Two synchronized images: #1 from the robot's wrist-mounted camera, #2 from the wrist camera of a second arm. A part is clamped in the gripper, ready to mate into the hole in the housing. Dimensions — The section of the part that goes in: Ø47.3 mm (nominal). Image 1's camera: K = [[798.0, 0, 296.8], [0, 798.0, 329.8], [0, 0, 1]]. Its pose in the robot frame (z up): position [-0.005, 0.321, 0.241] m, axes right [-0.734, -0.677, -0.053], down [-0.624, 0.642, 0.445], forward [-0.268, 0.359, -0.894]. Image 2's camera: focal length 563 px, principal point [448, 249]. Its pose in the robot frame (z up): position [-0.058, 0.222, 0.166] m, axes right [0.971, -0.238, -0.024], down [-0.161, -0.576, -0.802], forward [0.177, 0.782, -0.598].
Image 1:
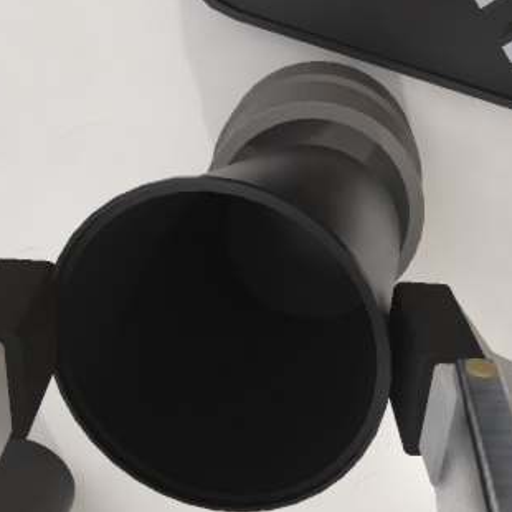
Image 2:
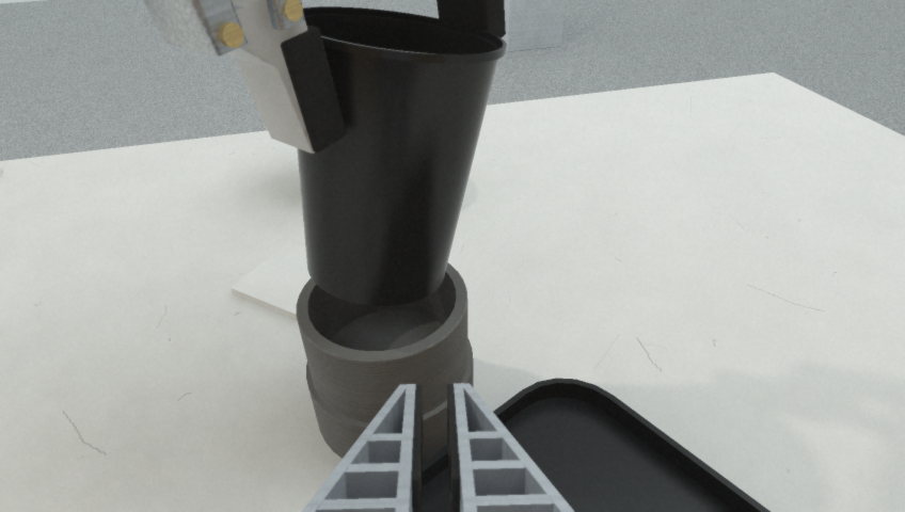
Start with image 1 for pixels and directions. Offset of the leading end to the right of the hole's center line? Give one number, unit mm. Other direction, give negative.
0.0

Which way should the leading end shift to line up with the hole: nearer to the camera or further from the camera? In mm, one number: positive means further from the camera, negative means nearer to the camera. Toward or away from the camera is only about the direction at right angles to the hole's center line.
-0.7

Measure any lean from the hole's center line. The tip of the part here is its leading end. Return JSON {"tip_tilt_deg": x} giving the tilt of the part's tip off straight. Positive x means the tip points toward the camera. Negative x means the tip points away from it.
{"tip_tilt_deg": -3}
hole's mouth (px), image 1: [311, 216]
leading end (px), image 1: [309, 236]
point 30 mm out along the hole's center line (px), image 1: [307, 256]
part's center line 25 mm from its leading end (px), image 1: [285, 265]
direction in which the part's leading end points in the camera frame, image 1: [0.23, -0.37, 0.90]
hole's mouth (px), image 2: [382, 296]
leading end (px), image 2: [377, 265]
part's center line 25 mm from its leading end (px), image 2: [382, 201]
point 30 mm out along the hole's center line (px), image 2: [373, 228]
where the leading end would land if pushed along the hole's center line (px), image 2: [381, 295]
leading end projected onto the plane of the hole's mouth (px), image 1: [311, 219]
